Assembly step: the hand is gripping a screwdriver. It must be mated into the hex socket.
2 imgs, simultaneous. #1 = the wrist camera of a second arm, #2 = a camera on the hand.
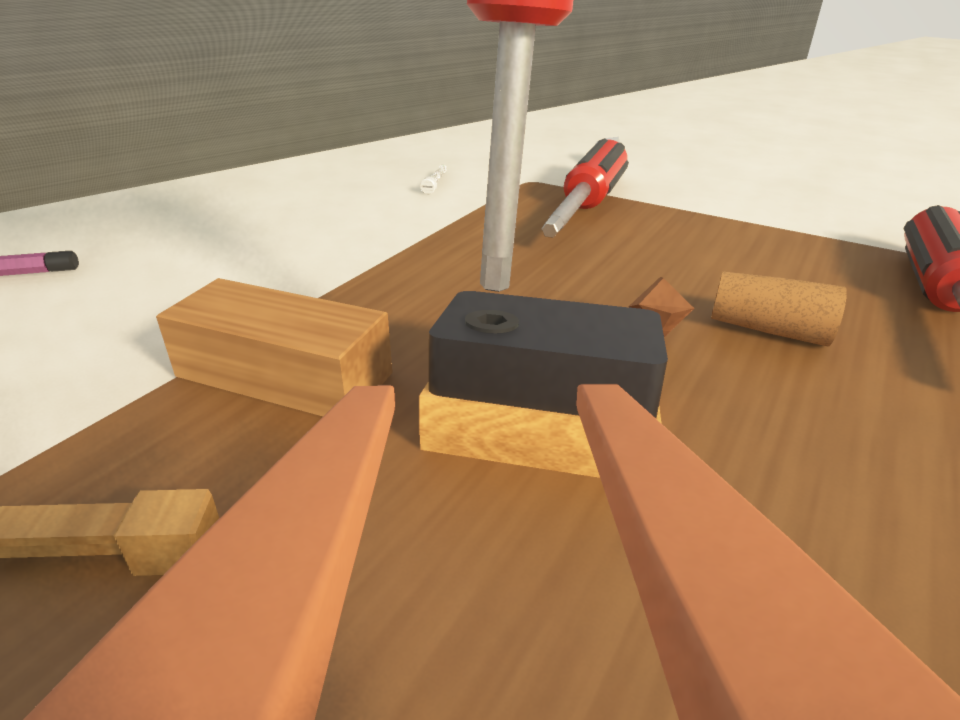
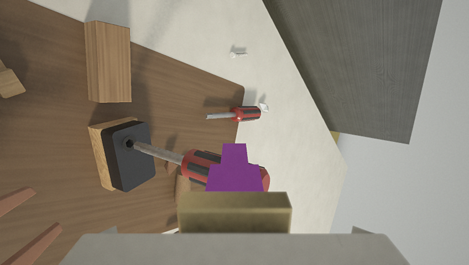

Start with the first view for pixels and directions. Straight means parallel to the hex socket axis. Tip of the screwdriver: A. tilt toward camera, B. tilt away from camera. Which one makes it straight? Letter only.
A
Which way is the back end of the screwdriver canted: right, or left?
It's canted right.
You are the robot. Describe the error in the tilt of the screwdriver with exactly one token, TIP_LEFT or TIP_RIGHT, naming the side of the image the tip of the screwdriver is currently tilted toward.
TIP_LEFT
